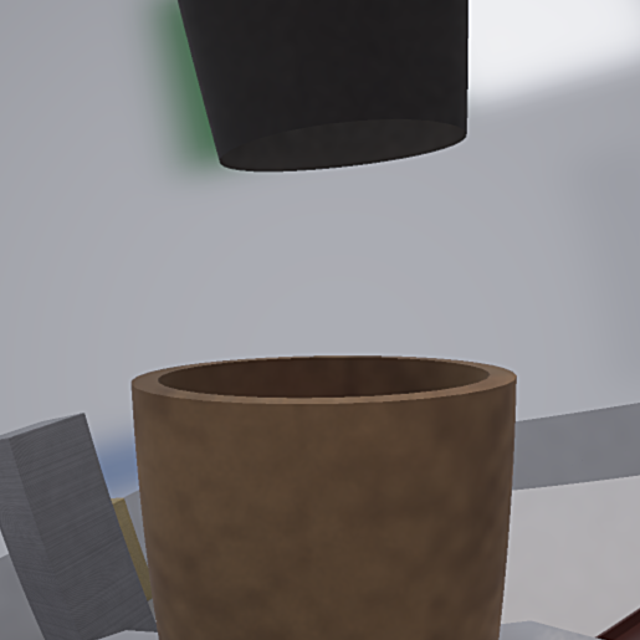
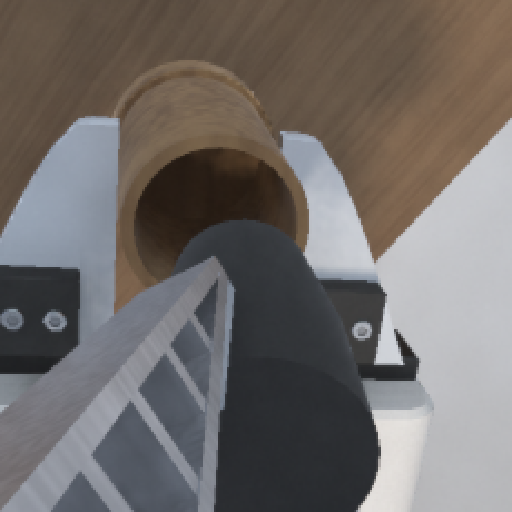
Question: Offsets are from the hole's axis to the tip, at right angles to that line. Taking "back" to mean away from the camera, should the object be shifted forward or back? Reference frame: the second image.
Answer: forward
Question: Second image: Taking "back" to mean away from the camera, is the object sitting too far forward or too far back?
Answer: too far back
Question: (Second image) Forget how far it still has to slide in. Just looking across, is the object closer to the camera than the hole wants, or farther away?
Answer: farther away
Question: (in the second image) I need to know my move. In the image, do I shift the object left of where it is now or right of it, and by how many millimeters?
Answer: Left of it, 1.3 mm
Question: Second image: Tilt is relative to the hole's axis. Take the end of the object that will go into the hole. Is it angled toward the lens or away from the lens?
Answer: Toward the lens
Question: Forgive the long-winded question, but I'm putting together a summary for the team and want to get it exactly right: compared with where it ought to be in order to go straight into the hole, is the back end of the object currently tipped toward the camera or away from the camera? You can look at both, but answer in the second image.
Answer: Away
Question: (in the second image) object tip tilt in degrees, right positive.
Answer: 7.1
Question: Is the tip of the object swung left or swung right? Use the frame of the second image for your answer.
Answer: It's swung right.
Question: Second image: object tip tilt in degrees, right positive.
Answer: 7.1
